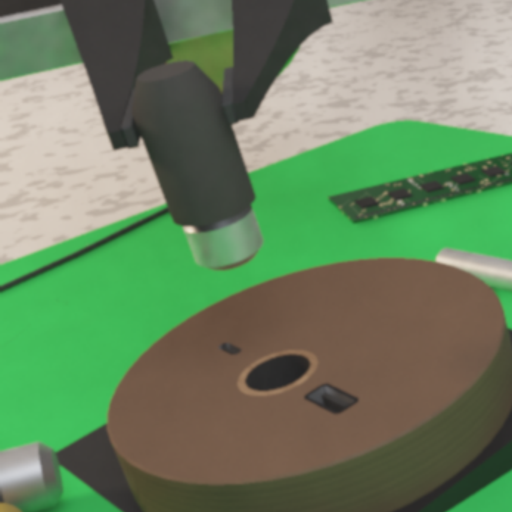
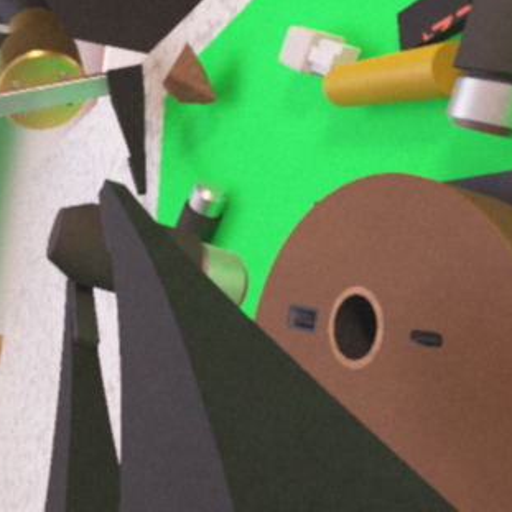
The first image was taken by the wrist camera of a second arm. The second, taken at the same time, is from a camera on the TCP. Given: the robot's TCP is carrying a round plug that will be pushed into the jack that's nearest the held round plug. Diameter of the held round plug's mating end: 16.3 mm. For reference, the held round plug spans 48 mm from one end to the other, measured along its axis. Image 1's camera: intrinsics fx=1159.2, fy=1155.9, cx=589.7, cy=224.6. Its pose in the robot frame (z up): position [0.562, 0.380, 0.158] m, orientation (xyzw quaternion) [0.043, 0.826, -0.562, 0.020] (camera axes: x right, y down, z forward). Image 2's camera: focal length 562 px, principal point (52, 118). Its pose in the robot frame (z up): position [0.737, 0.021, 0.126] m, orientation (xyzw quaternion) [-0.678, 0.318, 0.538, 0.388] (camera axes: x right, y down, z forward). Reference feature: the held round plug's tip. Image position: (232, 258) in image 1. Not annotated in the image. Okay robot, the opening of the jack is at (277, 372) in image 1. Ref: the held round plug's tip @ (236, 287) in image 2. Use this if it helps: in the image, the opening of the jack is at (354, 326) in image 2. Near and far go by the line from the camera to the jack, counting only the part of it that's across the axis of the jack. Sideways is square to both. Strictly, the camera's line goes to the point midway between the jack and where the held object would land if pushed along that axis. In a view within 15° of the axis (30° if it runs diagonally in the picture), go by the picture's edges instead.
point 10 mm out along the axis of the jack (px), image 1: (266, 339)
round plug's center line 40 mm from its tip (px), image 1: (177, 104)
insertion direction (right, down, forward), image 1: [0.16, 0.88, 0.44]
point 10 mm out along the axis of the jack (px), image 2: (318, 316)
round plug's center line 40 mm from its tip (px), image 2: (85, 242)
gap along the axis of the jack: 33.3 mm
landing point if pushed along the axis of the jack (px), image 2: (357, 321)
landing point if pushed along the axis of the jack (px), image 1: (271, 373)
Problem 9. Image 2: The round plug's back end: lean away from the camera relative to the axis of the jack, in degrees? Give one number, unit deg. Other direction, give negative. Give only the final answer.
0
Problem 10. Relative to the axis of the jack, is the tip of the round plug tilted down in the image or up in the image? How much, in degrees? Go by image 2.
down, 1°
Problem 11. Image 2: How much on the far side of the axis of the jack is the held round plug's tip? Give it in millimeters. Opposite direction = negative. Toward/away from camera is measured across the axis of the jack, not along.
-0.9
